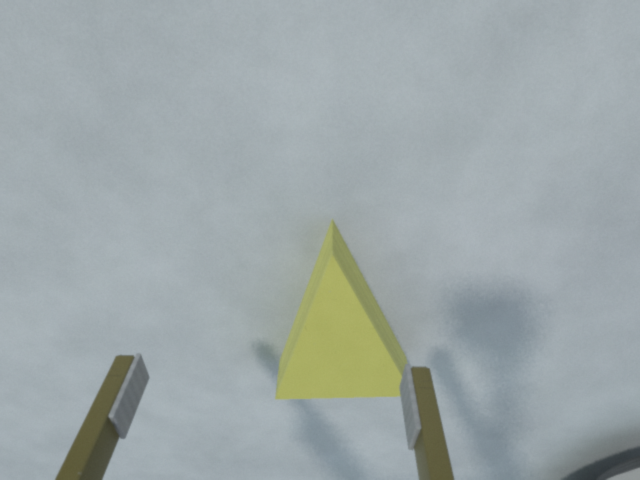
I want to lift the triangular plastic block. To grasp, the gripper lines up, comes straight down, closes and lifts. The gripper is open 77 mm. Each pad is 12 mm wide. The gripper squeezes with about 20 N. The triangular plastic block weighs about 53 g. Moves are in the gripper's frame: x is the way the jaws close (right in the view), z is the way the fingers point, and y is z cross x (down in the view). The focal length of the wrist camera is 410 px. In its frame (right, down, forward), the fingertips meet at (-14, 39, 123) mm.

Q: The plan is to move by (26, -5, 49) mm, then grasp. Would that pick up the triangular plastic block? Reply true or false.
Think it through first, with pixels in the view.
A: Open fingertips: (254, 252) and (452, 260)
Their height above the table: 4 mm
Way in: clear.
The fingers overlap it by 17 mm from their tips.
Width at the pads: 14 mm
Once gripped, the pads press on it about 20° from head-on.
Weight: about 53 g
Center of mass: (339, 339), 42 mm horizontally from the middle of where it's gripped
The pads can hold that.
Answer: true

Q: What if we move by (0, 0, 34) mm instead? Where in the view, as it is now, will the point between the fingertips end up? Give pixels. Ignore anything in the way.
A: (284, 290)

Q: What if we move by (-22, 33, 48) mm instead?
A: (239, 320)

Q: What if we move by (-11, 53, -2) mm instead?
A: (248, 458)

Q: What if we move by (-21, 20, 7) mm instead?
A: (217, 382)
